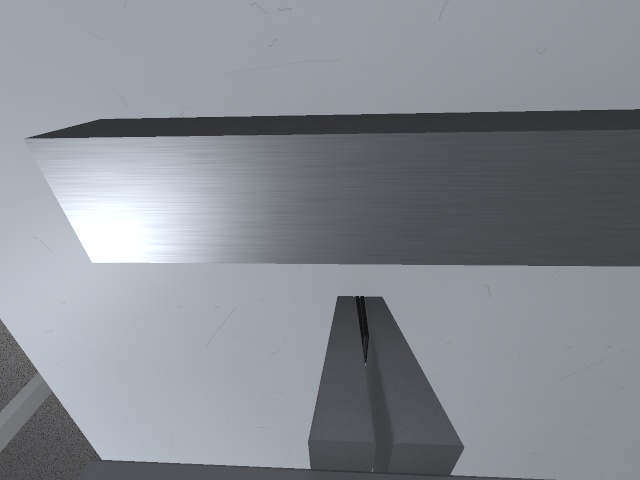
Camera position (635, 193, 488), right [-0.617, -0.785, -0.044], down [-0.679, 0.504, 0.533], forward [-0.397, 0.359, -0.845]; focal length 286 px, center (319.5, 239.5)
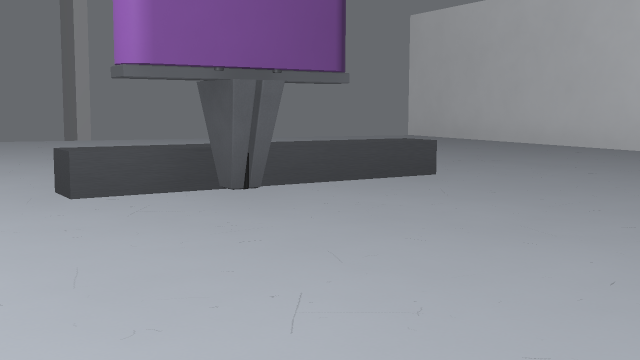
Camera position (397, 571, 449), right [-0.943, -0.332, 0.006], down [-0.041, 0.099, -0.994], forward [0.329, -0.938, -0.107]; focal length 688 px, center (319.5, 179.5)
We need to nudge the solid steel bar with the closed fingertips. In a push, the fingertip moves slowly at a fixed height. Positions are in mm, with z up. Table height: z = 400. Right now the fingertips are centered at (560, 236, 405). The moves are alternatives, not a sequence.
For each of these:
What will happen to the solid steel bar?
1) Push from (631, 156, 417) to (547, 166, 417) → It slides along with almost no turn.
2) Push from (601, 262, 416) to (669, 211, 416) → It slides, and turns clockwise by about 25° (seen from above).
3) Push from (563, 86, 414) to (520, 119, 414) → It slides, and turns clockwise by about 15° (seen from above).
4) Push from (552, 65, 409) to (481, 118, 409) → It slides, and turns clockwise by about 25° (seen from above).
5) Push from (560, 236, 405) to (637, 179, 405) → It slides, and turns clockwise by about 30° (seen from above).
